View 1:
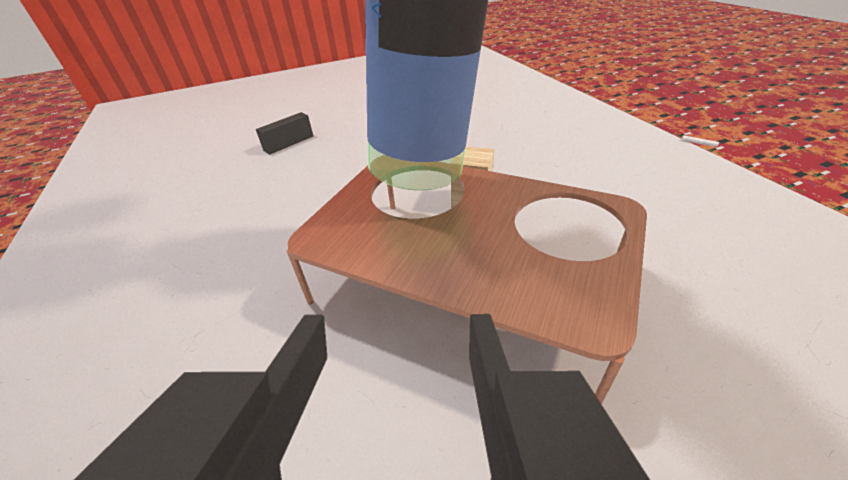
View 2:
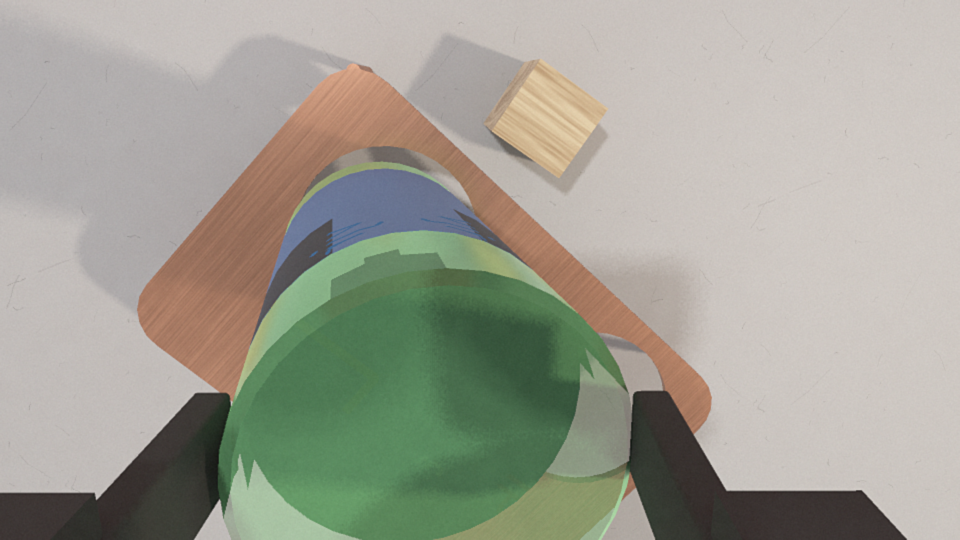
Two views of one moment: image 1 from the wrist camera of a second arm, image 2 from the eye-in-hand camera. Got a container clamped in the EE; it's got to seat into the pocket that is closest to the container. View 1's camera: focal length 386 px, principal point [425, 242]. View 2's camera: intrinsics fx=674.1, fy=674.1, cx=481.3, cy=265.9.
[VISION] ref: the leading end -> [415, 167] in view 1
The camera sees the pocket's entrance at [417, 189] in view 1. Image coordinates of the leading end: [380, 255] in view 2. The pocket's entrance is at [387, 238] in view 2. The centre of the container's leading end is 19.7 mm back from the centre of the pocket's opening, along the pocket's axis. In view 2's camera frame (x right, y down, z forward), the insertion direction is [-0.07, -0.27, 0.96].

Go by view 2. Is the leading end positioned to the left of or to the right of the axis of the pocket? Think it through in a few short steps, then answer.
Leading end at [380, 255], pocket at [387, 238]
Gap along the axis ≈ 19.7 mm
Pushed straight in, it lands at [384, 242]
Its miss has a component of 2.3 px to the left
Scale that way ≈ 2.66 px/mm
Offset = 2.3 / 2.66 = 0.9 mm
Answer: Left
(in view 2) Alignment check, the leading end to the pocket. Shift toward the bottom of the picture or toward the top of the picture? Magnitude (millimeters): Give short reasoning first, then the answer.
Leading end at [380, 255], pocket at [387, 238]
Gap along the axis ≈ 19.7 mm
Pushed straight in, it lands at [384, 242]
Its miss has a component of 3.9 px toward the bottom of the picture
Scale that way ≈ 2.57 px/mm
Offset = 3.9 / 2.57 = 1.5 mm
Answer: 1.5 mm up
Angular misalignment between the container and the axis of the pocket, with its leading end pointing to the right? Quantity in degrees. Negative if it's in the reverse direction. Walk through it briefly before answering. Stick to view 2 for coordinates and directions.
Leading end at [380, 255]
50 mm back along its center line: [392, 298]
If it were straight, that would be at [366, 299]
The difference has a component of 25.7 px to the right
At about 3.6 px/mm, that's 25.7 / 3.6 = 7.1 mm
Its back end leans asin(7.1 / 50) = 8° that way, so its leading end points to the left
Answer: -8
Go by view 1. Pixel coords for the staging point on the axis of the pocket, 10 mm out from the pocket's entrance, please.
[416, 178]
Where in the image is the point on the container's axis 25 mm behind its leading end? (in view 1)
[417, 133]
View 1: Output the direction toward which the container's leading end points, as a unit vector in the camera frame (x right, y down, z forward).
[-0.08, 0.78, 0.63]
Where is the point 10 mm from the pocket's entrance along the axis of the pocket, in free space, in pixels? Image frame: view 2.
[385, 244]
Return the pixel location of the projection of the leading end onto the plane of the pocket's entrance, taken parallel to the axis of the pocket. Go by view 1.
[417, 191]
